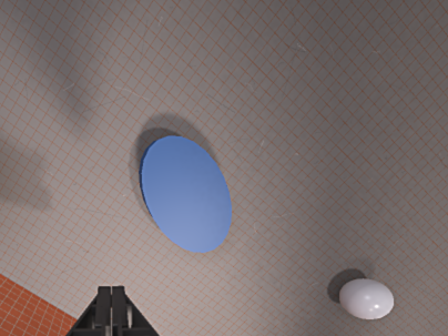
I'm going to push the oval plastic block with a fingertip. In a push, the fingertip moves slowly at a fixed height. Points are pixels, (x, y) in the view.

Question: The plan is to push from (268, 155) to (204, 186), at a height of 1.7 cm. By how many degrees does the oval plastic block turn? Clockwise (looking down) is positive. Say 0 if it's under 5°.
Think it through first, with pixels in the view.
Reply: In the view, it goes mostly left.
The center of mass is at (184, 196).
The push's line passes through the center of mass.
Pushing left, through the center of mass, slides it with almost no turn.
Answer: 0
